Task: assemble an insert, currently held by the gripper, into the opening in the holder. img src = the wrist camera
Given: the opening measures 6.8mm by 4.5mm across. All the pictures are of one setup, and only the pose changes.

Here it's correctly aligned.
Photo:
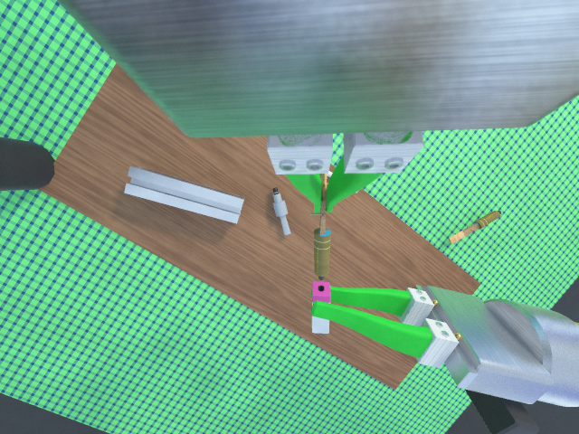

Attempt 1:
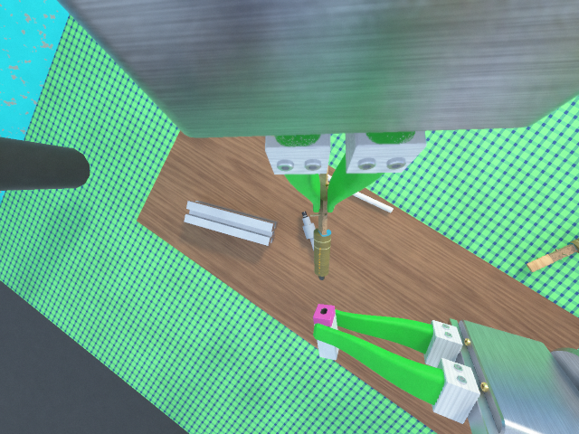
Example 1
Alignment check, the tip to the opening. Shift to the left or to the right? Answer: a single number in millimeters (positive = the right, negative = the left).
-2.0

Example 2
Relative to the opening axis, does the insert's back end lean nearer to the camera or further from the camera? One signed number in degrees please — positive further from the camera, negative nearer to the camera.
-6

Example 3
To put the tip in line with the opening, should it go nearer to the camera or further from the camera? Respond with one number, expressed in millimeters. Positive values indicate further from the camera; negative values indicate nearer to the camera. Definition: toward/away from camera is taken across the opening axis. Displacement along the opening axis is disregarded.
-2.8

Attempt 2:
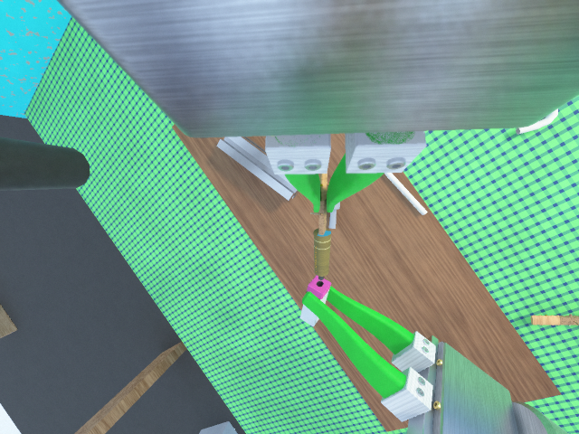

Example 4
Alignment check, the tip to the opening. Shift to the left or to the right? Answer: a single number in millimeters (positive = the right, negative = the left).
0.3

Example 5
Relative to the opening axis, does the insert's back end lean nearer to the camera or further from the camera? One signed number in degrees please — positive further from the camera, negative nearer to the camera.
2

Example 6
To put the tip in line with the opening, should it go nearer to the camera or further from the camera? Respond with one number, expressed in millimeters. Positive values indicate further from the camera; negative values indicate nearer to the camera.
6.1

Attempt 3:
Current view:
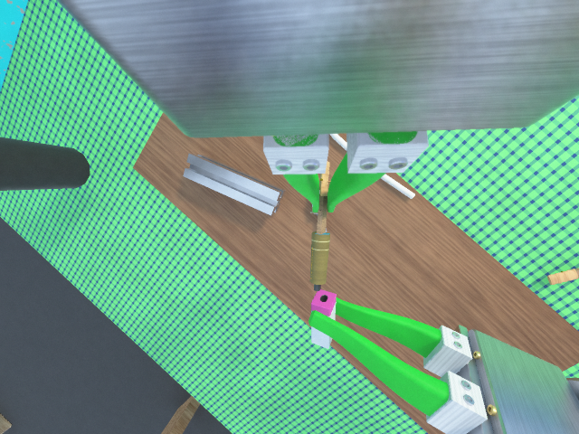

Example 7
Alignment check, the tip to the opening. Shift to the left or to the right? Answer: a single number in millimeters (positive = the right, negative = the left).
4.8

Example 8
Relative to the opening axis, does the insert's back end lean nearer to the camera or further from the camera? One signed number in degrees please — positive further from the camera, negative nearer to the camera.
19

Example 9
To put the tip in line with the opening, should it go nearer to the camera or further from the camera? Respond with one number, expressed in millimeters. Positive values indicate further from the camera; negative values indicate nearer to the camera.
3.1

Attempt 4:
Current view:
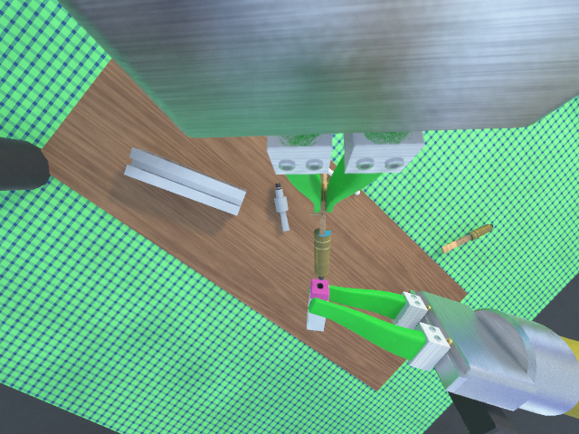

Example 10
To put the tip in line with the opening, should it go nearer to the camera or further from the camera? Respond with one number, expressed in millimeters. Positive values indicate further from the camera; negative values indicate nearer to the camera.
1.4

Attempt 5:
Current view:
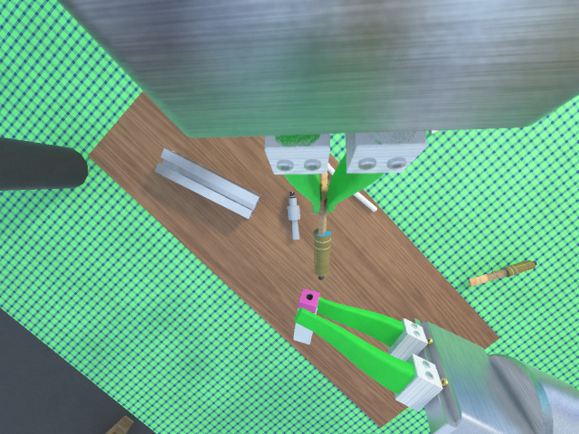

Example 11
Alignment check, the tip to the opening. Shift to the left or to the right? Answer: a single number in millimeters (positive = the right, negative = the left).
-6.5

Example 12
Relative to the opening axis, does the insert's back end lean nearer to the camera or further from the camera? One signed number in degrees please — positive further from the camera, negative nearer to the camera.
-3

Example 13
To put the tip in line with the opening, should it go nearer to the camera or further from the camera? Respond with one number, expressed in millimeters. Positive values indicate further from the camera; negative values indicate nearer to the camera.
-5.4
